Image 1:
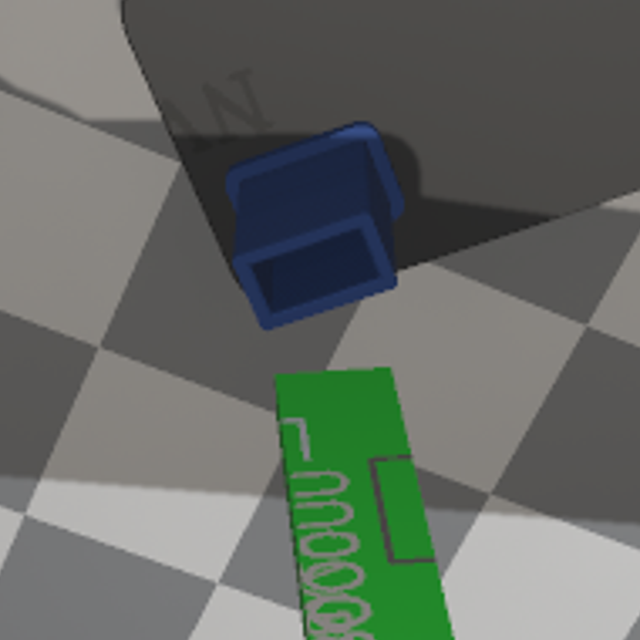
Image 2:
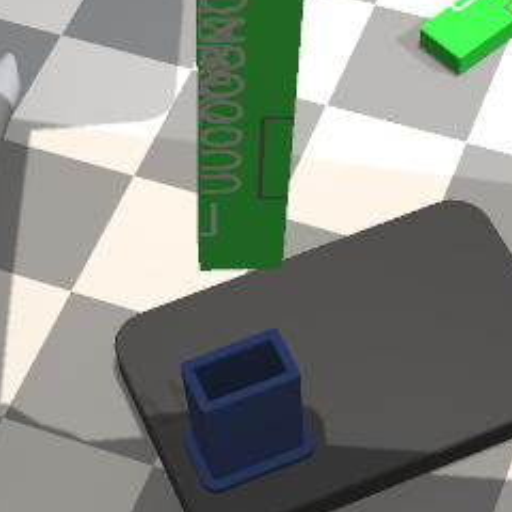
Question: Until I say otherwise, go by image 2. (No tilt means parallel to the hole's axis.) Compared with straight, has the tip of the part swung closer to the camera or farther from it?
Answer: farther
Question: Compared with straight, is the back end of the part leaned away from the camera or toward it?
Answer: Toward the camera
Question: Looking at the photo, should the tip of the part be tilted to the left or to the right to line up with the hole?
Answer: To the right.
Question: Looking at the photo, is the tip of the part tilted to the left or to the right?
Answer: To the left.
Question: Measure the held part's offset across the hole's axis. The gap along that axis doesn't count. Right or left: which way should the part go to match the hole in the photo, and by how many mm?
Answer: Left, 2.1 mm
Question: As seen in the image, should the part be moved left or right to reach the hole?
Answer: Left
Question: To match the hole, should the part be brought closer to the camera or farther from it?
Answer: Closer
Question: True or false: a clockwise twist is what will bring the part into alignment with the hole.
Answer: False
